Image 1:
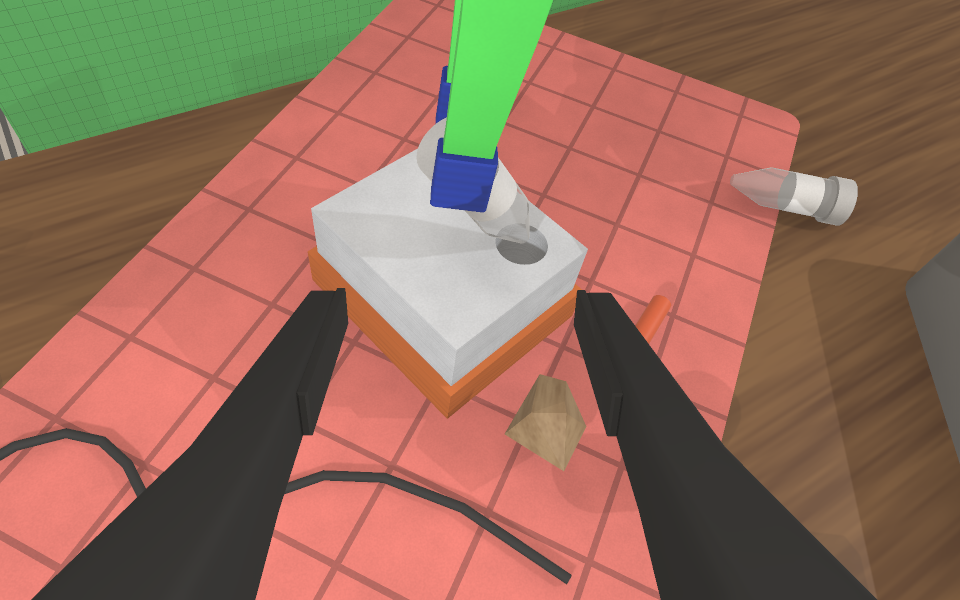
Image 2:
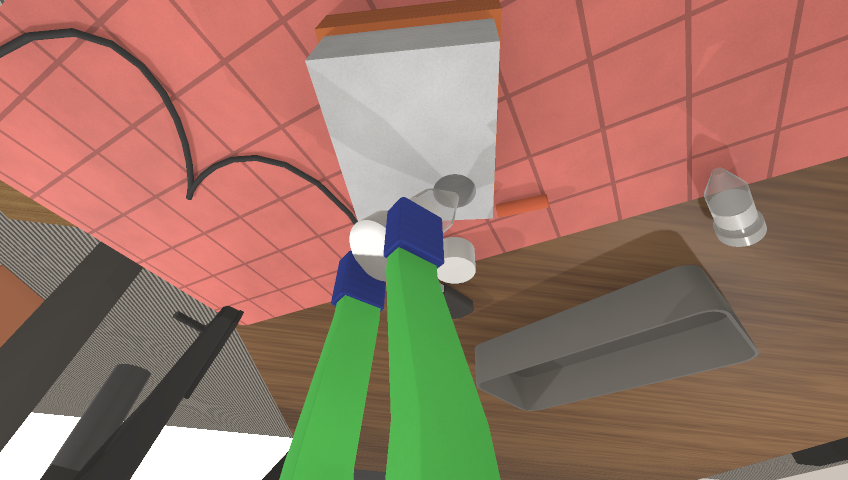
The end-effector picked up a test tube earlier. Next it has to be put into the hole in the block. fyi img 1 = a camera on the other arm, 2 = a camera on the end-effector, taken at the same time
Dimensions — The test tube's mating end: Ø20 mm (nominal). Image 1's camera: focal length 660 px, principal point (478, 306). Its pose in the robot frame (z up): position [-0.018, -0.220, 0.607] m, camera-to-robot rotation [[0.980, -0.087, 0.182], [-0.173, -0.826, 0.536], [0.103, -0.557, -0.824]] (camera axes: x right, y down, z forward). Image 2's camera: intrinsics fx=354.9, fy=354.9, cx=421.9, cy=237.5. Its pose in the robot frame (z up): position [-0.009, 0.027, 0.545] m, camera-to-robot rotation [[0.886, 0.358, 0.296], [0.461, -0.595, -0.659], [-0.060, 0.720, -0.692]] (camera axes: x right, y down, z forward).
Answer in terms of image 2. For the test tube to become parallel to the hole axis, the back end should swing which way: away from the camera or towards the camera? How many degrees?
19° away
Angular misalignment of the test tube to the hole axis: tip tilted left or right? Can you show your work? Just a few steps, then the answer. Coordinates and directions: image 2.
Tip at (454, 197)
50 mm back along its center line: (390, 241)
If it were straight, that would be at (454, 282)
The difference has a component of 62.8 px left
At about 2.67 px/mm, that's 62.8 / 2.67 = 23.5 mm
Its back end leans asin(23.5 / 50) = 28° that way, so its tip points right
=> Right
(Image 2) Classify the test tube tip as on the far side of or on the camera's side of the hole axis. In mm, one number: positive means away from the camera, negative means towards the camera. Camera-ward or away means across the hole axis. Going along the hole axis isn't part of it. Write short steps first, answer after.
Image 2: tip at (454, 197), hole at (454, 191)
Image 1: tip at (523, 237), hole at (521, 243)
Let g be the gap along the axis, d the offset away from image 2's camera, and s the offset to the right in image 2
s ≈ -0.1 mm
In image 2 it looks 2.5 mm out along the axis: 0.62 g + 0.78 d = 2.5
In image 1 it looks 2.3 mm out along the axis: 0.65 g - 0.44 d + 0.62 s = 2.3
Solving: g = 3.8 mm, d = 0.2 mm
=> 0.2
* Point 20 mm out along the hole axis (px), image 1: (530, 208)
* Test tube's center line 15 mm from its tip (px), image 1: (507, 217)
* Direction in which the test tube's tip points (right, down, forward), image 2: [0.54, -0.41, 0.74]
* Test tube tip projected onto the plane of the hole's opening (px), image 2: (454, 192)
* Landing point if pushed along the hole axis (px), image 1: (521, 244)
